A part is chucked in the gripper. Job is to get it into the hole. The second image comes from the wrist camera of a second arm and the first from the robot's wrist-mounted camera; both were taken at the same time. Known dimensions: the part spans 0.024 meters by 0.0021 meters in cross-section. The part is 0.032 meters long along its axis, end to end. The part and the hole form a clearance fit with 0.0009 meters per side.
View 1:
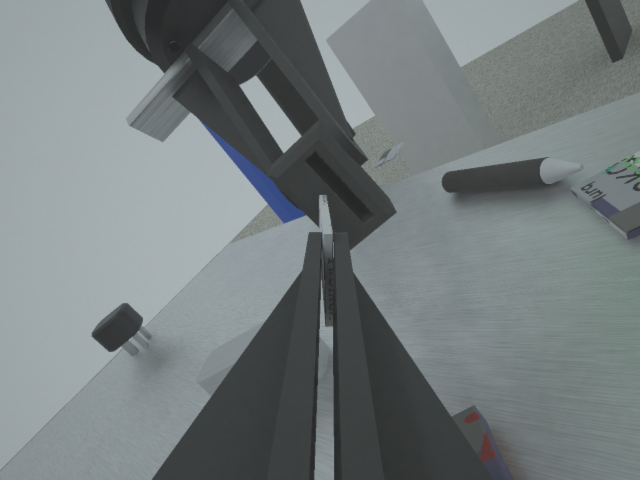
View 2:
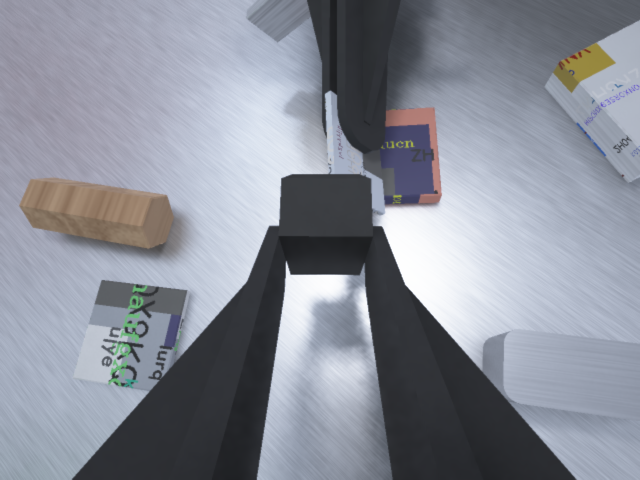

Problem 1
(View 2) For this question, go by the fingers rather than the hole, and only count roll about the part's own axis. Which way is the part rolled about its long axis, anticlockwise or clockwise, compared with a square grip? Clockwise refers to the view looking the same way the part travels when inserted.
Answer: Anticlockwise
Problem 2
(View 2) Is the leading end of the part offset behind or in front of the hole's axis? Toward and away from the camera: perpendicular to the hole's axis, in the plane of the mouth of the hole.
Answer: Behind
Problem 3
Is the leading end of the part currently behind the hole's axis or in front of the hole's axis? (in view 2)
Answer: Behind
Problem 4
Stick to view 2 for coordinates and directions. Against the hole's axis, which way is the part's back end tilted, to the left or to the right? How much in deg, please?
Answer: Left, 2 deg
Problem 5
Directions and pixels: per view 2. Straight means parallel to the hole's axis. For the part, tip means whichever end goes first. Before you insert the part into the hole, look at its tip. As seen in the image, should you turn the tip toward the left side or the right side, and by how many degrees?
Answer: The left side, 2 degrees
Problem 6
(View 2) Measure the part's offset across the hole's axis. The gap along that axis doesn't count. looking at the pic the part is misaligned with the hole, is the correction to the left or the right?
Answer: to the left
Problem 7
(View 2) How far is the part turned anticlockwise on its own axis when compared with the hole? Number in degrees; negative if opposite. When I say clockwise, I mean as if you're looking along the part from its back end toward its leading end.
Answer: -41
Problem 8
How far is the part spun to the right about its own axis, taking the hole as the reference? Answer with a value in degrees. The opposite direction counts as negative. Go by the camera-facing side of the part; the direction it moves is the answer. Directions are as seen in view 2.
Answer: -41
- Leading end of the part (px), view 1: [323, 233]
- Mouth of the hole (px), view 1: [340, 189]
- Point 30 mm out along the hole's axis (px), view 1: [346, 226]
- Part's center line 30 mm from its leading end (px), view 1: [328, 278]
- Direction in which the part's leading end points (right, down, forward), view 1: [-0.03, -0.36, 0.93]
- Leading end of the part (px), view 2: [359, 204]
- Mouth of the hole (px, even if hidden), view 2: [314, 199]
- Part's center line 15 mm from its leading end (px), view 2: [356, 158]
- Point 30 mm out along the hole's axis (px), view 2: [316, 106]
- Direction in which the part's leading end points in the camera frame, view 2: [0.03, 0.95, -0.32]
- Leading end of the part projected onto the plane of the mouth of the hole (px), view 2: [359, 209]
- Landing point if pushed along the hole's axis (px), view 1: [323, 231]
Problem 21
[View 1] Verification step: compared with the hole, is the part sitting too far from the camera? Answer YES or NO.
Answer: YES
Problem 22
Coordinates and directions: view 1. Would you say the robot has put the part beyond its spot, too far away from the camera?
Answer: Yes
